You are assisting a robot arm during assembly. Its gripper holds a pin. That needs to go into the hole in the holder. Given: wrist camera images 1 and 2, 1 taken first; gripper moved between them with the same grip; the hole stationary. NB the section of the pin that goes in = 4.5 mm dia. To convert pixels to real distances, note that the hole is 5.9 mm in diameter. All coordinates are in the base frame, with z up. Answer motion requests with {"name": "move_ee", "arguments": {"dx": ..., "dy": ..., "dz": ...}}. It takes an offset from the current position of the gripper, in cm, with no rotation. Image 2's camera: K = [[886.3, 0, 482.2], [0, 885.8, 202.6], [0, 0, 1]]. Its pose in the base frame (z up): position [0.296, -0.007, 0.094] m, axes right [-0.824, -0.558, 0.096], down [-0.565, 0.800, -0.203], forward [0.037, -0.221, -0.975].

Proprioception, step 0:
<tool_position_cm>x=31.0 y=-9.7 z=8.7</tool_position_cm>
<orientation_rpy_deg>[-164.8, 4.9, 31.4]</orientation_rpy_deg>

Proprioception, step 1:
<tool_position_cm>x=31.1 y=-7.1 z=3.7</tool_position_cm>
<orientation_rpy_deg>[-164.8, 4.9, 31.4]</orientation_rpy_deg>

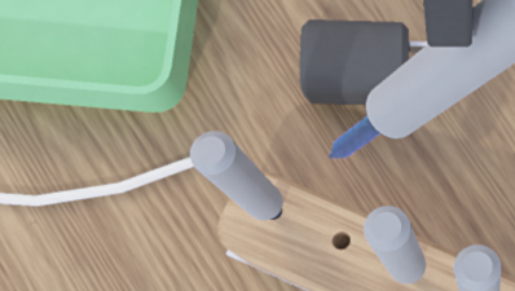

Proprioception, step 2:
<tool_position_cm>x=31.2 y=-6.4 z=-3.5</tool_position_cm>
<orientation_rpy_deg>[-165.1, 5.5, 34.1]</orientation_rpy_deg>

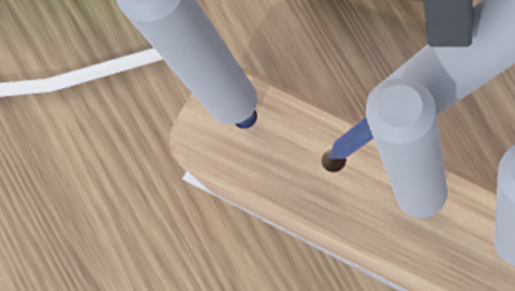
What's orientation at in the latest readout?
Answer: [-165.1, 5.5, 34.1]
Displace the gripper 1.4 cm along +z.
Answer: {"name": "move_ee", "arguments": {"dx": 0.0, "dy": 0.0, "dz": 1.4}}
